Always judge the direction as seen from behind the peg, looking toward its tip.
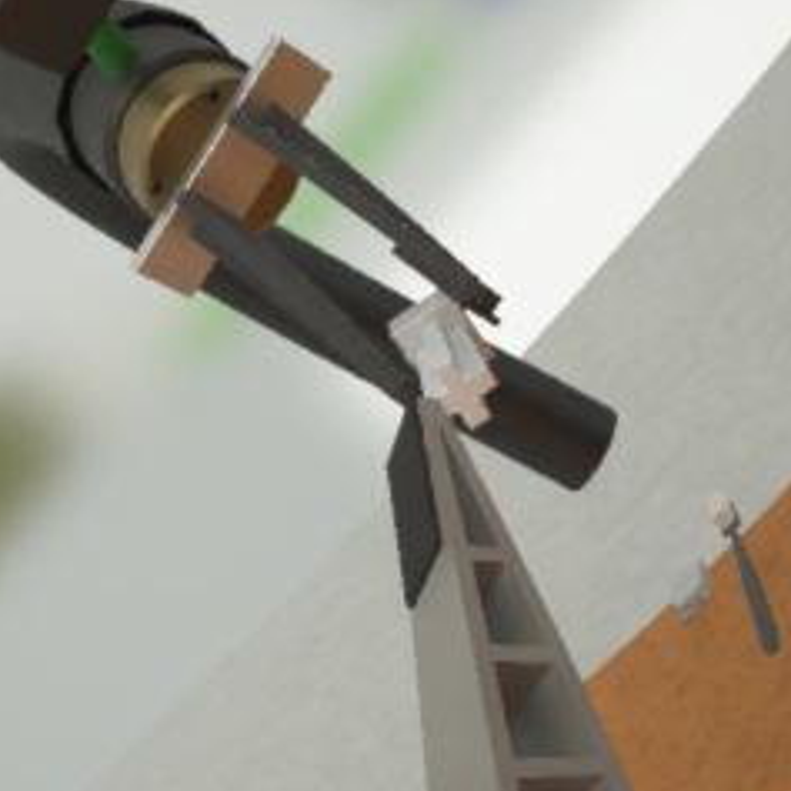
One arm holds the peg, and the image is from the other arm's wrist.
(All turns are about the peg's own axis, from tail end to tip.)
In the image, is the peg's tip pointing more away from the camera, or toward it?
Toward
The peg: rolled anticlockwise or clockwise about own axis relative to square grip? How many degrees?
21° anticlockwise
